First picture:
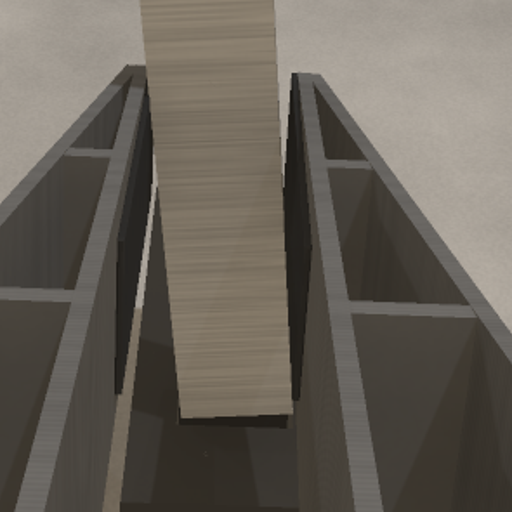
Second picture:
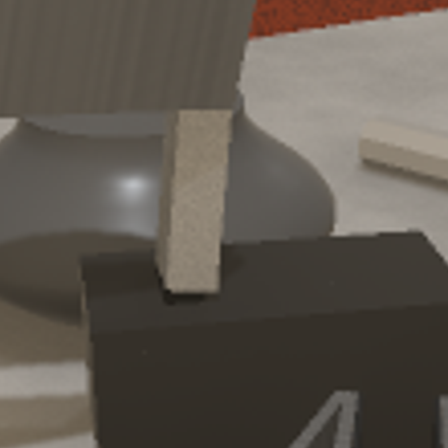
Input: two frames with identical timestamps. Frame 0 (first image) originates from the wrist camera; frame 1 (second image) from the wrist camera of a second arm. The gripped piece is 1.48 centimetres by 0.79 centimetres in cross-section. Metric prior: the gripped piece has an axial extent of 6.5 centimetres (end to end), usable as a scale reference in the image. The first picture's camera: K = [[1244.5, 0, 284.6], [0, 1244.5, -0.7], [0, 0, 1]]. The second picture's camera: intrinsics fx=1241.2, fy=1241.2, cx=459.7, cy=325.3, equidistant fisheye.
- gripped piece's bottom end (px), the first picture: (237,394)
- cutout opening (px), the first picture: (235,401)
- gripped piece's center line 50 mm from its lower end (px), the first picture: (214,71)
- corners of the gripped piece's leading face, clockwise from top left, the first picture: (184,376), (291,372), (293,413), (181,418)
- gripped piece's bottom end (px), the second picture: (185,275)
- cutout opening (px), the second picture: (185,282)
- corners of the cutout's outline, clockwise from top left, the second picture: (153,264), (204,260), (219,300), (164,305)
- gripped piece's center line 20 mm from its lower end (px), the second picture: (194,151)
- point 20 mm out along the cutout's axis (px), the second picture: (183,163)
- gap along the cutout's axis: 1.3 mm
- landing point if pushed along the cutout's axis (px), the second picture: (185,282)
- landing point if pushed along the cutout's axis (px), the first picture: (237,401)
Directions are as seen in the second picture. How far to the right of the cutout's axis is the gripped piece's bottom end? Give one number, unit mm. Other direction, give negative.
0.0
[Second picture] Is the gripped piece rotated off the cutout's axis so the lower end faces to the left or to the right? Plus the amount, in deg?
left, 4.9°
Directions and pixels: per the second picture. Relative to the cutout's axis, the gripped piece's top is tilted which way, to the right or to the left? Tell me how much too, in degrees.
right, 4.9°
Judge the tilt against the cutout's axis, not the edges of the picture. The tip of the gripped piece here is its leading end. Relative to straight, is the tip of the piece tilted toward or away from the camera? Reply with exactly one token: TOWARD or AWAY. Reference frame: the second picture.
TOWARD
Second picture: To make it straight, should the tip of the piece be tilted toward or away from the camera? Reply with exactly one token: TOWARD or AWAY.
AWAY
